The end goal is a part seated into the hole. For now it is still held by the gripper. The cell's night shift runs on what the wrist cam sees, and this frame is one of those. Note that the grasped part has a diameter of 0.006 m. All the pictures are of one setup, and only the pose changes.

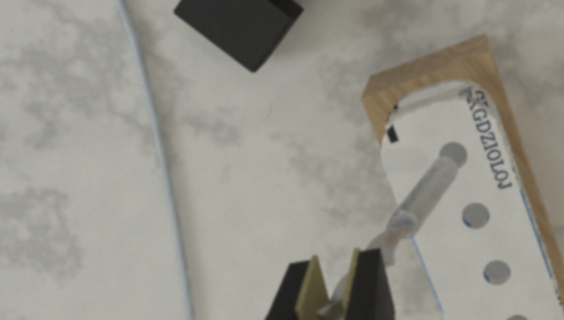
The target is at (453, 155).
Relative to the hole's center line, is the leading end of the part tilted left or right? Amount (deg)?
13.4° right
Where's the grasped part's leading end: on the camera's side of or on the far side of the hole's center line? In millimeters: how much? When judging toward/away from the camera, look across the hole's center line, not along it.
0 mm
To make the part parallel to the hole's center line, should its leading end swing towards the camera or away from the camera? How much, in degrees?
2.7° away
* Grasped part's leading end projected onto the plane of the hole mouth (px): (446, 156)
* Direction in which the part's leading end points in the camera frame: [0.24, -0.41, 0.88]

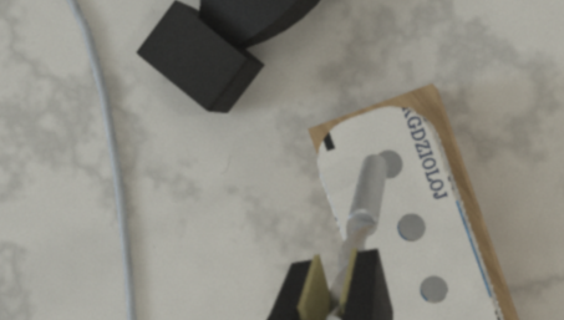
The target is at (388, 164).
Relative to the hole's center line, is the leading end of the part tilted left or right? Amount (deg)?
2.3° left
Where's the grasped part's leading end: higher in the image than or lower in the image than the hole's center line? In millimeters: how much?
0 mm
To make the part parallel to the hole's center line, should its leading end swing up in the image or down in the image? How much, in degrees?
17.6° down
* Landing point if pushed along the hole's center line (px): (379, 164)
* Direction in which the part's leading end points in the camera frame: [0.00, -0.42, 0.91]

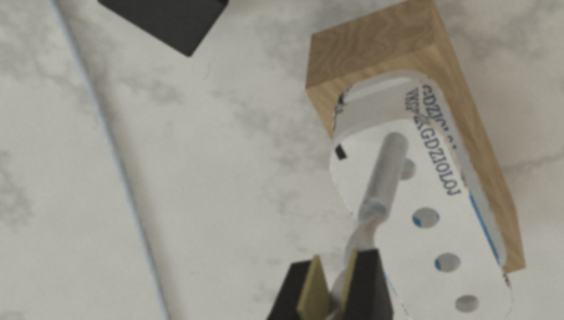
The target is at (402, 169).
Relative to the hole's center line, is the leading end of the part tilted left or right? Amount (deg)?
7.3° right
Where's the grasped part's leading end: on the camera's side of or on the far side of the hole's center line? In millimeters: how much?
11 mm to the camera's side
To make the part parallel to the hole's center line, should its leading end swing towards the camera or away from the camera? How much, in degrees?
11.3° towards
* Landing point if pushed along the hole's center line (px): (395, 131)
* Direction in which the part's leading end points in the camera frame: [0.07, -0.50, 0.86]

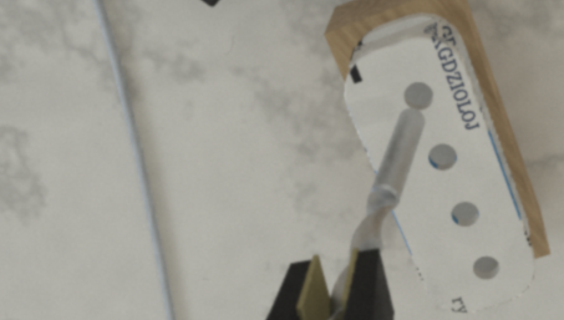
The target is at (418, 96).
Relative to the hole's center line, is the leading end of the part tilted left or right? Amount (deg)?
7.4° right
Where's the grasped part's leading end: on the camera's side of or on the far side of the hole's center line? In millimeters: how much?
2 mm to the far side
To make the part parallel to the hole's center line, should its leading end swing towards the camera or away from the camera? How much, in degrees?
7.6° away
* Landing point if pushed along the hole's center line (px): (413, 106)
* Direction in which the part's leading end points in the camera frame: [0.13, -0.57, 0.81]

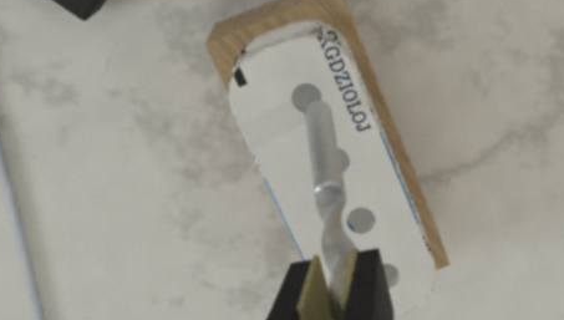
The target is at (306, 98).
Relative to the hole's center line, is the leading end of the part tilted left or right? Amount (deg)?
2.7° left
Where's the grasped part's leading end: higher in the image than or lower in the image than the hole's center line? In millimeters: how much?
2 mm lower
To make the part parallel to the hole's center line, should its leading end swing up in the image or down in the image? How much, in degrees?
13.1° down
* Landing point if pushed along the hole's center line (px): (317, 106)
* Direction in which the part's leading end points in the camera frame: [-0.18, -0.59, 0.78]

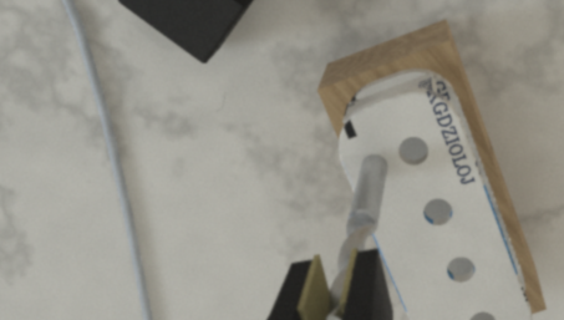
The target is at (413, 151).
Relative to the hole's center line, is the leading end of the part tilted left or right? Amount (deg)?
1.6° right
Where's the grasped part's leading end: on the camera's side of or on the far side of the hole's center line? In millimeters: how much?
4 mm to the far side
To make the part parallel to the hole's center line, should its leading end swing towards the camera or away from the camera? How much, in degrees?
0.5° away
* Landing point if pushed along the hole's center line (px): (374, 165)
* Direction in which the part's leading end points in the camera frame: [0.00, -0.42, 0.91]

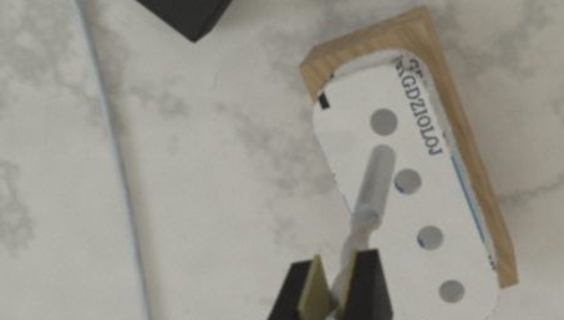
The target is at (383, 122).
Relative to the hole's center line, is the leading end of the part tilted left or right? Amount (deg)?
0.4° right
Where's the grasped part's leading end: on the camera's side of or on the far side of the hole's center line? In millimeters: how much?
3 mm to the far side
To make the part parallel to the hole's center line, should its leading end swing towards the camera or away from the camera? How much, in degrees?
4.0° away
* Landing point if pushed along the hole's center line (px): (387, 137)
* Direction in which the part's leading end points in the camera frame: [0.03, -0.46, 0.89]

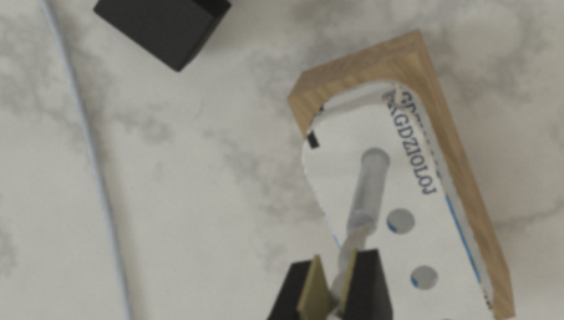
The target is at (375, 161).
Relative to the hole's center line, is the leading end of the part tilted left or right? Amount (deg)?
0.0°
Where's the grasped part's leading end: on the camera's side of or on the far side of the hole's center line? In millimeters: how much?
0 mm
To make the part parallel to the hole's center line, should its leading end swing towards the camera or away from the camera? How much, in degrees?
0.0°
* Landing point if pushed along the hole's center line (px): (375, 161)
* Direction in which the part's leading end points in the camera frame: [0.00, -0.42, 0.91]
